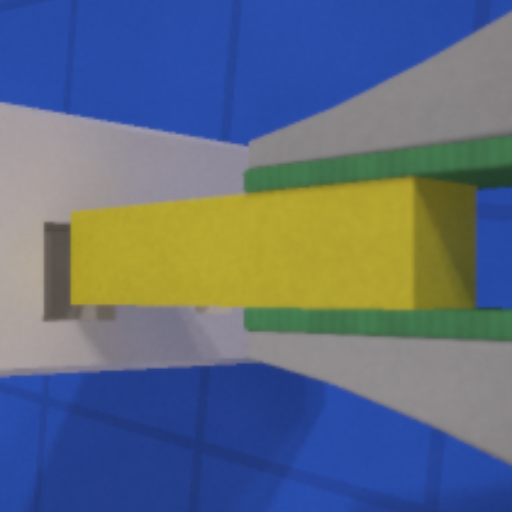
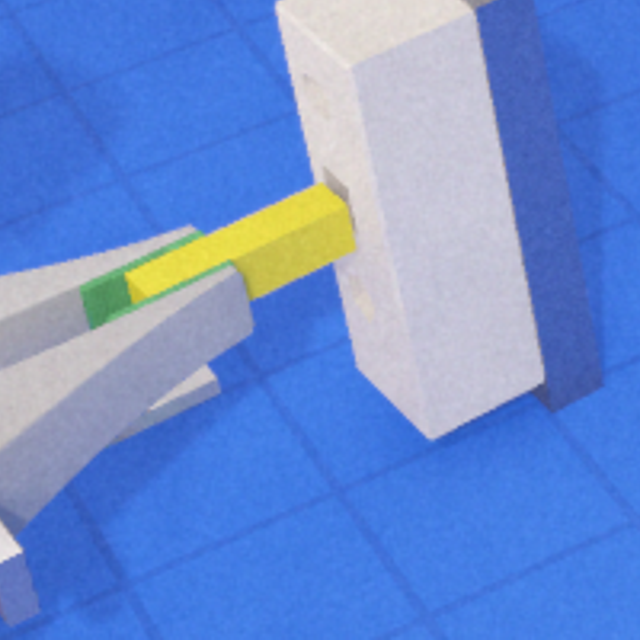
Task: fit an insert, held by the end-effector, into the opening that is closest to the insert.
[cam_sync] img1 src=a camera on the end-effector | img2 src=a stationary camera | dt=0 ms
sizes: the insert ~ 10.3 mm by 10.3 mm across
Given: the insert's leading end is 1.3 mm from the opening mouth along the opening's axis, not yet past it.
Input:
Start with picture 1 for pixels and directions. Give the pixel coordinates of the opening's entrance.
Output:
(80, 272)

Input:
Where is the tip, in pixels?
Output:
(104, 258)

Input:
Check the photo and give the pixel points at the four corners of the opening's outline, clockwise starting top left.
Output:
(44, 221), (116, 227), (115, 320), (43, 321)

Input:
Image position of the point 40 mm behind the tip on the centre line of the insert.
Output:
(445, 245)

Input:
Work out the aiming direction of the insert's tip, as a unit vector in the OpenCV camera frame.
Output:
[-0.63, 0.00, 0.78]

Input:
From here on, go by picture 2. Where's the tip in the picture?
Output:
(339, 215)

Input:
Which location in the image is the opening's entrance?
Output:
(339, 198)

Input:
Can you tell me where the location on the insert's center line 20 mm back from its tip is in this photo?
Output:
(242, 261)

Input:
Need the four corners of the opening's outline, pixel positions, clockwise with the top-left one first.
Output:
(320, 162), (347, 187), (358, 235), (331, 209)

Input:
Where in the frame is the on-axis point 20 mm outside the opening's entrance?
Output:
(243, 244)

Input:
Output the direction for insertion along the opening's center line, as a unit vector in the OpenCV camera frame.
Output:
[0.79, -0.35, 0.49]

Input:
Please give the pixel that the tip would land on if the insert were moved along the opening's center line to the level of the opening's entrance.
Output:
(345, 212)

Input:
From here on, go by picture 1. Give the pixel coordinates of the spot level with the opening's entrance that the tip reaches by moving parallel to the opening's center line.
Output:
(96, 259)

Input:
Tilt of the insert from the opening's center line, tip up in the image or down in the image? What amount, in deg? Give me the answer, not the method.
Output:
0°

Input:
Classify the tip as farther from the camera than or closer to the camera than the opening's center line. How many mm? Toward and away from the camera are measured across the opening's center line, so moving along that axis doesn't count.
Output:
Farther, 2.5 mm

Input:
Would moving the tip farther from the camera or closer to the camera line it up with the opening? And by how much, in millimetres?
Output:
Closer, 2.5 mm

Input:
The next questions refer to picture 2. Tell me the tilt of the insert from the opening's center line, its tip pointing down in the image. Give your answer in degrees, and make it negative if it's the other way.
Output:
0
